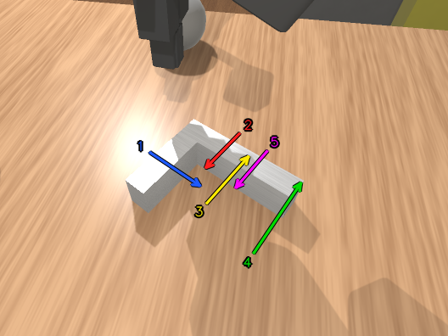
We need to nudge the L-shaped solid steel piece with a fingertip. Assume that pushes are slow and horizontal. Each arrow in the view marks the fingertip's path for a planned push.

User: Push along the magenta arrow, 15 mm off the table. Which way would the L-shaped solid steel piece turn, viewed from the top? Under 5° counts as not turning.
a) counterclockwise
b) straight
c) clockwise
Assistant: c
